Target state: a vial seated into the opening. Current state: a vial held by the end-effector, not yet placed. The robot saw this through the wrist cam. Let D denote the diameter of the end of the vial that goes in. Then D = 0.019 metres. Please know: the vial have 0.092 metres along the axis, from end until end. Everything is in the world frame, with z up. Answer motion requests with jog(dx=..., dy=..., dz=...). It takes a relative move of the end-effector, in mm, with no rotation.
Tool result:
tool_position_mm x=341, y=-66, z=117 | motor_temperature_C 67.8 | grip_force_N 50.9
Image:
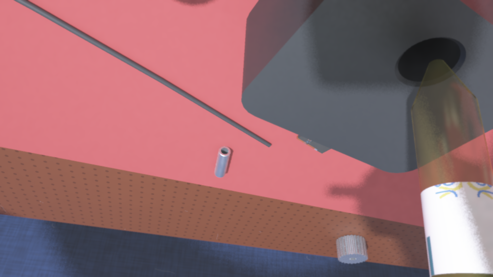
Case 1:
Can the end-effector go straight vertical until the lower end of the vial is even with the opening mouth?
jog(dx=0, dy=0, dz=-1)

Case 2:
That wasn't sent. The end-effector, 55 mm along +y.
jog(dx=0, dy=55, dz=0)

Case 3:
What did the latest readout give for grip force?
50.9 N
